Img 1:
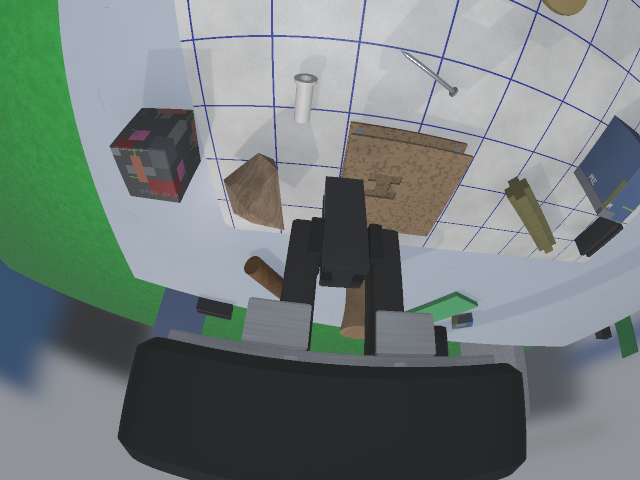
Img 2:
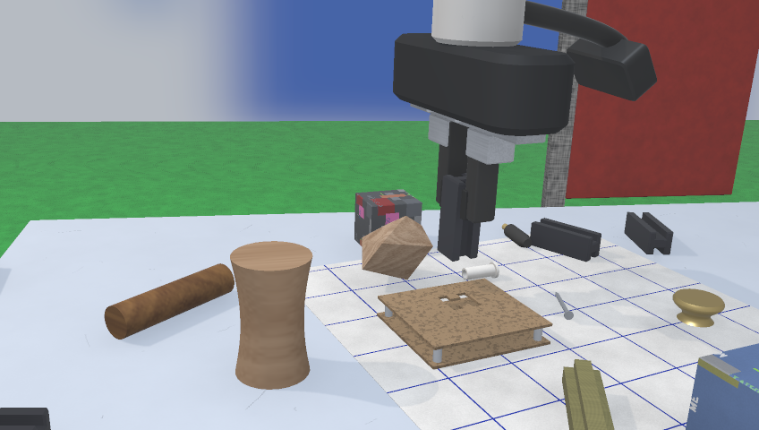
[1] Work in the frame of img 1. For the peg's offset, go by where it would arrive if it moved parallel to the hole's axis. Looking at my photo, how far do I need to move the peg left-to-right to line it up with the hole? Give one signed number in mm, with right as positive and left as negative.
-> +23.2 mm
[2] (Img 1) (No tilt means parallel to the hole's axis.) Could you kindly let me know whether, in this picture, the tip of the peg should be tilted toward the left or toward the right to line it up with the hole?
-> The tip should be tilted toward the right.
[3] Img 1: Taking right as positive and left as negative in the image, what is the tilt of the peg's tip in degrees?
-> -2.2°
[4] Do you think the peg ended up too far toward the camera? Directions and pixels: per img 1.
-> Yes
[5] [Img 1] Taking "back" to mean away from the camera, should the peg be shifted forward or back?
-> back
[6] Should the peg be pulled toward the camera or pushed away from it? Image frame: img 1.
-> pushed
